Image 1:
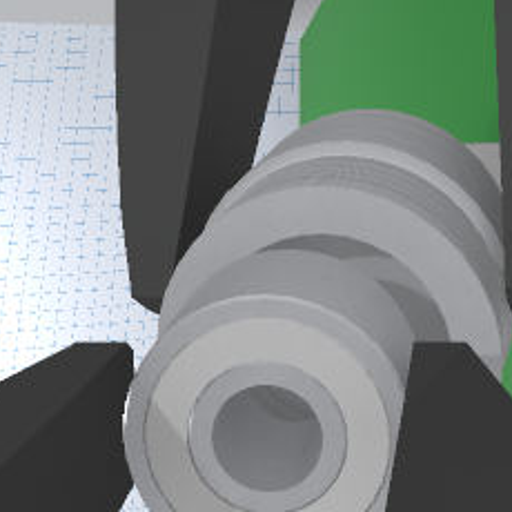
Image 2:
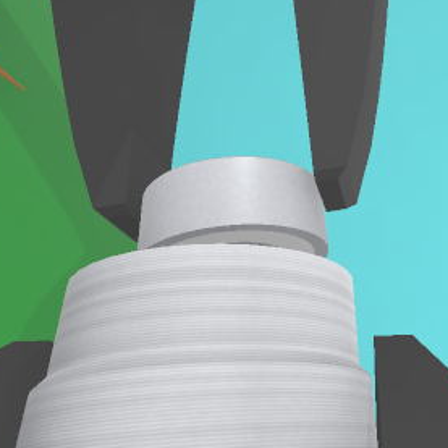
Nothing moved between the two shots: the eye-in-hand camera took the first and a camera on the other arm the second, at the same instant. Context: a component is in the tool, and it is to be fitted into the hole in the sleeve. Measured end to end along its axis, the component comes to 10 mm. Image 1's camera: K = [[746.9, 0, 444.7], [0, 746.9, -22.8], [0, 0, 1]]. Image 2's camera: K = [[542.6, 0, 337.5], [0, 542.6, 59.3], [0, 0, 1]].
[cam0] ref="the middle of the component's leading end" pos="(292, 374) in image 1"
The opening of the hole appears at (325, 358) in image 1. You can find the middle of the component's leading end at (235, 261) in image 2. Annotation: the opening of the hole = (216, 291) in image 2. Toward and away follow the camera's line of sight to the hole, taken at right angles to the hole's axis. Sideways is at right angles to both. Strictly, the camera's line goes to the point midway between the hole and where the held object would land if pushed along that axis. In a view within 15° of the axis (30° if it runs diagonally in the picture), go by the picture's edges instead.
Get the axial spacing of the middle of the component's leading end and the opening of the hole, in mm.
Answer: 4

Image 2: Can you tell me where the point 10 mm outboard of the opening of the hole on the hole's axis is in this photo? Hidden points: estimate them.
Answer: (221, 224)

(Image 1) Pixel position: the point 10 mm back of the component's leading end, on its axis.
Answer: (267, 437)

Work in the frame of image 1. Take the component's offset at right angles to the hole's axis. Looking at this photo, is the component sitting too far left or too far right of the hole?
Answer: It's sitting too far left.

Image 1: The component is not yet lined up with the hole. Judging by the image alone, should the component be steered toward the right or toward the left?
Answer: Toward the right

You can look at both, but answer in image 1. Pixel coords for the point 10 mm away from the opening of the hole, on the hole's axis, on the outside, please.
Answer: (301, 415)

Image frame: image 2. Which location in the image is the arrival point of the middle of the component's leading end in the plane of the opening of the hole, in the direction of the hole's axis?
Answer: (234, 288)

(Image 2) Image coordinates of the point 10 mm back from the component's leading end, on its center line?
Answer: (235, 198)

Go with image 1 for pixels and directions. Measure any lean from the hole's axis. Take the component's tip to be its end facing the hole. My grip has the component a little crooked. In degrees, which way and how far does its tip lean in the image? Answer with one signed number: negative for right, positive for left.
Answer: 2.9°

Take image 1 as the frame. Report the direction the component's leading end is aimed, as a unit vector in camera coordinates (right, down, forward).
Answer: [0.03, -0.07, 1.00]

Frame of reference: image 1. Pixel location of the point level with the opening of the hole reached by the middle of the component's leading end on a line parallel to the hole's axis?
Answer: (302, 354)

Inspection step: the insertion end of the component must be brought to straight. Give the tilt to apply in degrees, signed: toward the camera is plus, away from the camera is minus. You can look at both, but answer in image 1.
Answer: 1.5°

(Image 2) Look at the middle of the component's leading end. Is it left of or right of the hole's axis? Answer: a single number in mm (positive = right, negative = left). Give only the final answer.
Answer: 2

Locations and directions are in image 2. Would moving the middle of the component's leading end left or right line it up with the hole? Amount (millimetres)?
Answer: 2 mm left
